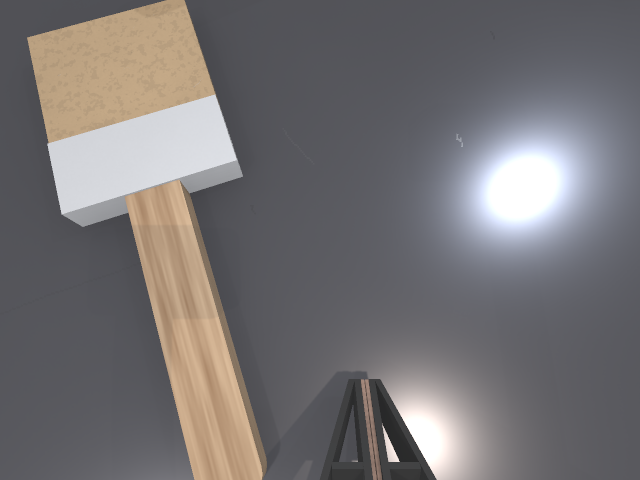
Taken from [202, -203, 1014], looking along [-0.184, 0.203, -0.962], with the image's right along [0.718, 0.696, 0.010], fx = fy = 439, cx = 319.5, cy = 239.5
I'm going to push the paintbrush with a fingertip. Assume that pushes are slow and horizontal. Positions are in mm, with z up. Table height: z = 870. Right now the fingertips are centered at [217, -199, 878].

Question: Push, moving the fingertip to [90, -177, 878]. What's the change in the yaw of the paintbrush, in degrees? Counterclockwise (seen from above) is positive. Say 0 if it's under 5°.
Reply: 17
